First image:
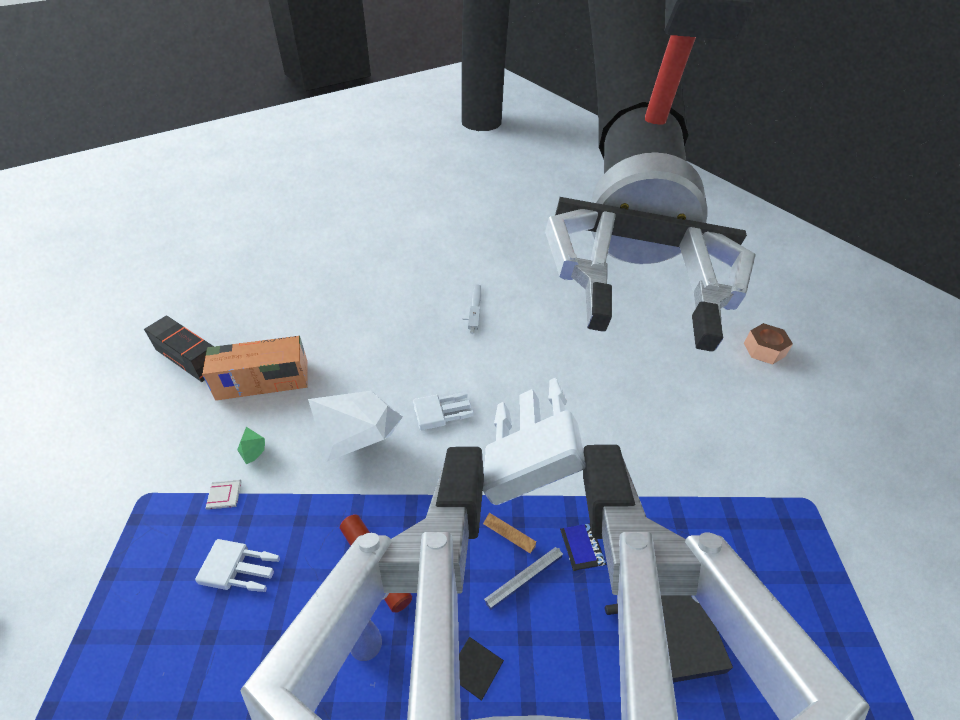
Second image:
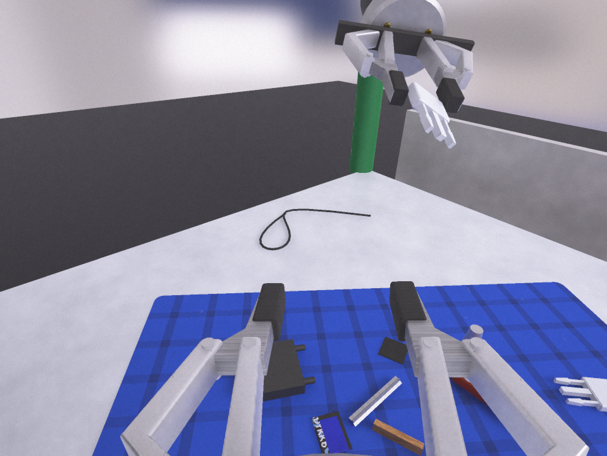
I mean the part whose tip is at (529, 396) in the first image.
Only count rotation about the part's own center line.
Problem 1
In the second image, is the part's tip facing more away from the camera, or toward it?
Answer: Toward
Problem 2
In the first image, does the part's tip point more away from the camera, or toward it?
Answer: Away
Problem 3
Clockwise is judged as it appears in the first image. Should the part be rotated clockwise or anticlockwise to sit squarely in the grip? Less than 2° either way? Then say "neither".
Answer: Clockwise
